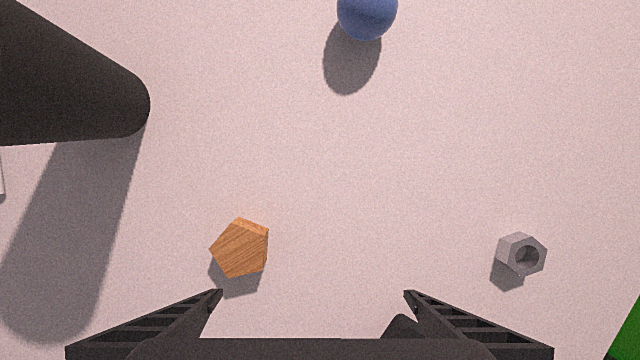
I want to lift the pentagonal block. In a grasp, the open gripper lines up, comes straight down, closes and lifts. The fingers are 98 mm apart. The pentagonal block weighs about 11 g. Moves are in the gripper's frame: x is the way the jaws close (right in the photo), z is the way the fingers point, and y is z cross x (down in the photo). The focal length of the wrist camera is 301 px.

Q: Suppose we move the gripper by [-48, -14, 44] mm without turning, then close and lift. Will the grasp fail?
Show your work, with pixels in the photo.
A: Open fingertips: [170, 241] and [315, 243]
Their height above the table: 10 mm
Way in: clear.
The fingers overlap it by 9 mm from their tips.
Width at the pads: 35 mm
Once gripped, the pads press on it about 20° from head-on.
Weight: about 11 g
Center of mass: [242, 246], 4 mm horizontally from the middle of where it's gripped
The pads can hold that.
Answer: No

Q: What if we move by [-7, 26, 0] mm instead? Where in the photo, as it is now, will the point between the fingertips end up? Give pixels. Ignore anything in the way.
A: [300, 337]

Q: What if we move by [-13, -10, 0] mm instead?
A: [290, 274]

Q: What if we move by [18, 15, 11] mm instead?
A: [343, 308]

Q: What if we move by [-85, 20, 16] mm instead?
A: [171, 311]
